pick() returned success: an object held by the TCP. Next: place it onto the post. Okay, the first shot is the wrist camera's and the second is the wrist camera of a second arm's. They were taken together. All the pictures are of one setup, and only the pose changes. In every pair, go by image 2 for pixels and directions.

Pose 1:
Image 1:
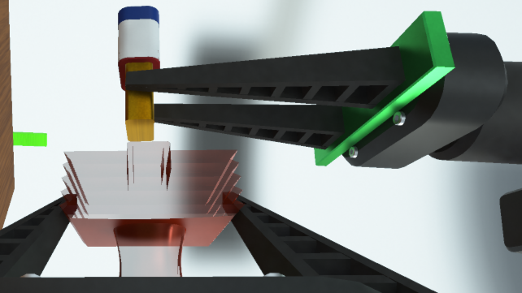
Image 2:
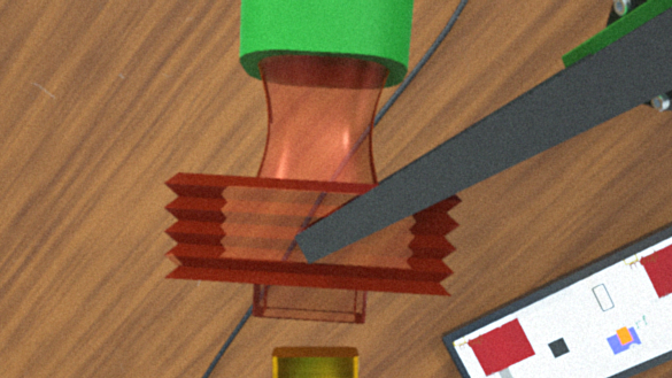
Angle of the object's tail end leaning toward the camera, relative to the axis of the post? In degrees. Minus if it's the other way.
0
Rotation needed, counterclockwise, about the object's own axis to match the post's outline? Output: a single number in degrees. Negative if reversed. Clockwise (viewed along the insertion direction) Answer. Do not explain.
2
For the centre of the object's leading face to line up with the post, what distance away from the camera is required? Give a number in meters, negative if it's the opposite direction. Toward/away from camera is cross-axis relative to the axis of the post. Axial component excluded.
0.003
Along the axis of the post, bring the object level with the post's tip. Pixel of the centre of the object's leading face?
(309, 354)

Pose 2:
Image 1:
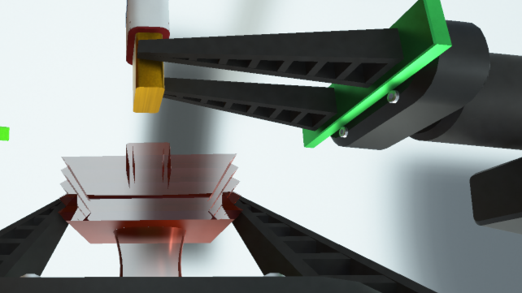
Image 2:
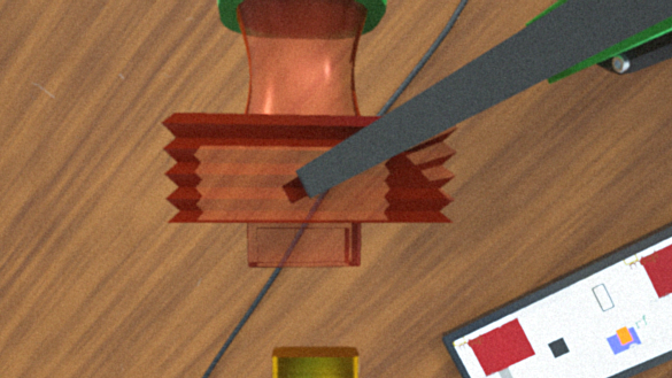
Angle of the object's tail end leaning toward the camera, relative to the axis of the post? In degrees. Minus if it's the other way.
0
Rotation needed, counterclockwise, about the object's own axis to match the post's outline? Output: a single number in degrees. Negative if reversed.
-6
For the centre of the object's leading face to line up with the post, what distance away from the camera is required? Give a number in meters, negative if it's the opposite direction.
0.000
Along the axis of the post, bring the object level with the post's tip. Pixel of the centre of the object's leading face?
(302, 351)

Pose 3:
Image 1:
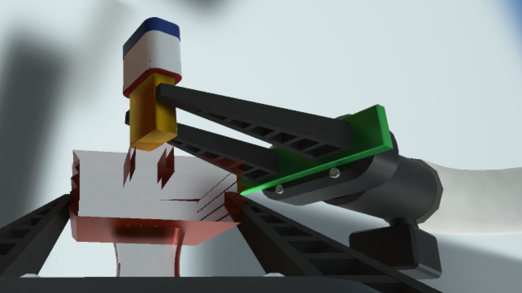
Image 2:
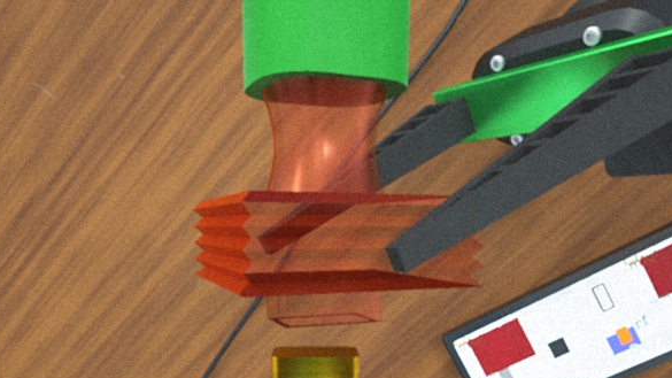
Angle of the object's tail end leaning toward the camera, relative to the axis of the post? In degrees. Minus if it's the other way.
-1
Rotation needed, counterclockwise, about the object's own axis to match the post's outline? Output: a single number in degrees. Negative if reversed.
-21
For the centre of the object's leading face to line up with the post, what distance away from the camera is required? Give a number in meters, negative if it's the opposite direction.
-0.004
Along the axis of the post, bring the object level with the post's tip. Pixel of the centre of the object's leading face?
(323, 348)
